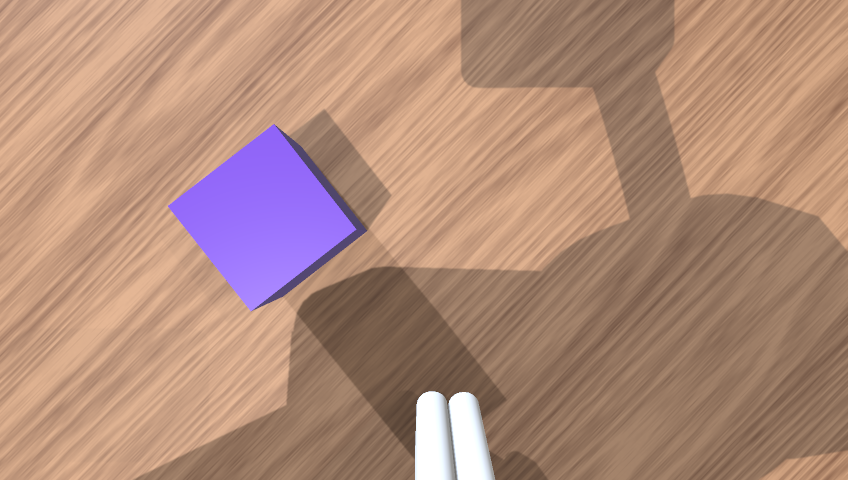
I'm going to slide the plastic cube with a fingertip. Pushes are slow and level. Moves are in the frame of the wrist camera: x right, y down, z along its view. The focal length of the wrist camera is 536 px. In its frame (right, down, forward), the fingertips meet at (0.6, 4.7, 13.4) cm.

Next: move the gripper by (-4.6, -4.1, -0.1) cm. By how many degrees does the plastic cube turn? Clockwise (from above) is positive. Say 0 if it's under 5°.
42
